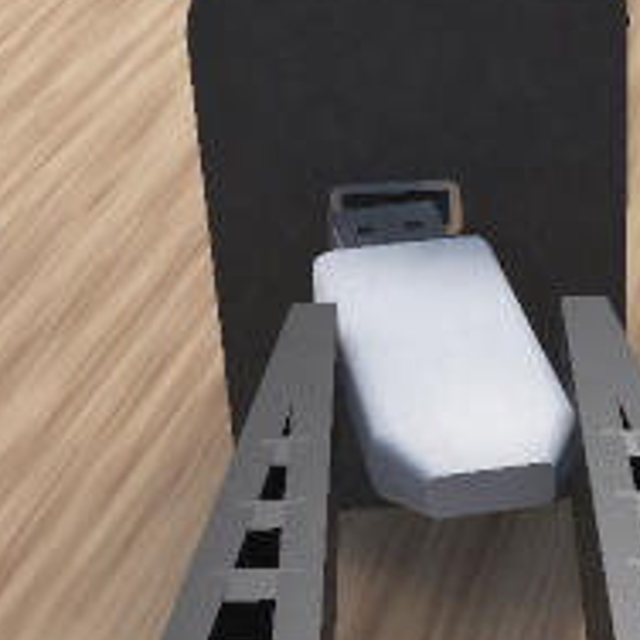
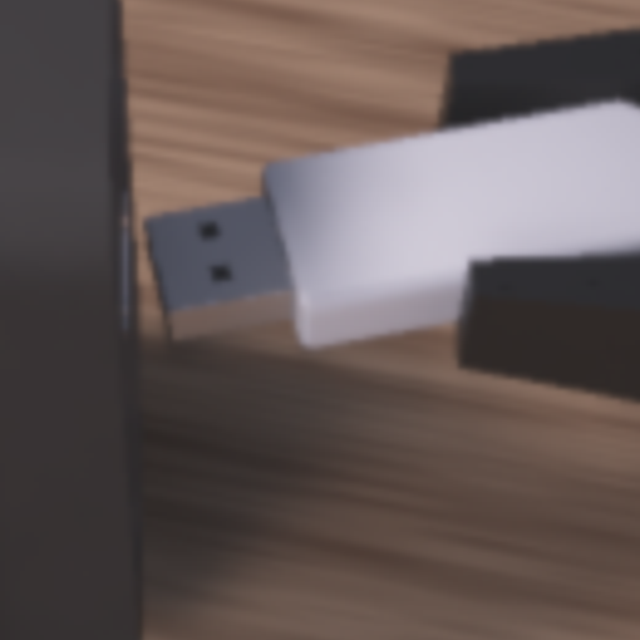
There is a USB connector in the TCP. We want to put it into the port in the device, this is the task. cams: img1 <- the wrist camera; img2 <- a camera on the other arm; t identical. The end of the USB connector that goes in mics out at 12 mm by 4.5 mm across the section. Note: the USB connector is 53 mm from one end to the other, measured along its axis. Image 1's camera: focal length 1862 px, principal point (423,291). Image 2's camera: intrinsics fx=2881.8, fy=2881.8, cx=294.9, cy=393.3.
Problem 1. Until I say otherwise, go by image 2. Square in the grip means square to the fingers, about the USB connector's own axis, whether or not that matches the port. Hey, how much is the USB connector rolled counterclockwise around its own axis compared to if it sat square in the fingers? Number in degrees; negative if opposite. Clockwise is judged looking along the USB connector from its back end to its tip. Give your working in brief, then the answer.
Across its tip, its midline runs from (143,230) to (168,327)
Square in the fingers, that would run from (143,230) to (168,327)
So it's rolled about 0°
So: 0

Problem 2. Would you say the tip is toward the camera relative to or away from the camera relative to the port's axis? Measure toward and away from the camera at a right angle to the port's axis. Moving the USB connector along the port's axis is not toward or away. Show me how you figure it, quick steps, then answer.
Image 2: tip at (155,278), port at (125,264)
Image 1: tip at (380,223), port at (396,210)
Let g be the gap along the axis, d the offset away from image 2's camera, and s the offset downward in image 2
s ≈ 1.3 mm
In image 2 it looks 2.8 mm out along the axis: 1.0 g + 0.03 d = 2.8
In image 1 it looks -1.7 mm across the axis (right is positive): 0.66 d - 0.75 s = -1.7
Solving: g = 2.8 mm, d = -1.1 mm
So: Toward

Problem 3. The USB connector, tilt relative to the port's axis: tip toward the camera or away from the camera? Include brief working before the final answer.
If it were straight, the USB connector would be seen about 89° from end-on
It's seen about 95° from end-on
Its back end leans 95 - 89 = 6° away from the camera, so its tip points toward the camera
So: Toward

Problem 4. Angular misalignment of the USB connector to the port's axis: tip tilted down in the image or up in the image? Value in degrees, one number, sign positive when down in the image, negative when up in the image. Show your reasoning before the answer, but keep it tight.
Tip at (155,278)
30 mm back along its center line: (467,222)
If it were straight, that would be at (477,270)
The difference has a component of 49.0 px up in the image
At about 10.67 px/mm, that's 49.0 / 10.67 = 4.6 mm
Its back end leans asin(4.6 / 30) = 9° that way, so its tip points down in the image
So: 9
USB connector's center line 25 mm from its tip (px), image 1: (426,332)
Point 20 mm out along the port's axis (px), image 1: (395,298)
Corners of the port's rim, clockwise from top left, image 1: (340,194), (449,189), (451,226), (343,231)
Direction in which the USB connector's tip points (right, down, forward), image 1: [-0.20, -0.47, 0.86]
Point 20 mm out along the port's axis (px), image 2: (339,259)
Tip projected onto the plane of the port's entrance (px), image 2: (125,279)
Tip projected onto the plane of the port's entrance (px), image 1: (381,211)

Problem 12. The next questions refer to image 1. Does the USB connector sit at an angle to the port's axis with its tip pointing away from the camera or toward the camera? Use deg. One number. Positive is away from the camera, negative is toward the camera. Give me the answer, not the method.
1

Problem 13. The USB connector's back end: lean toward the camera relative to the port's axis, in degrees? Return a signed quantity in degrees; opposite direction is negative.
1
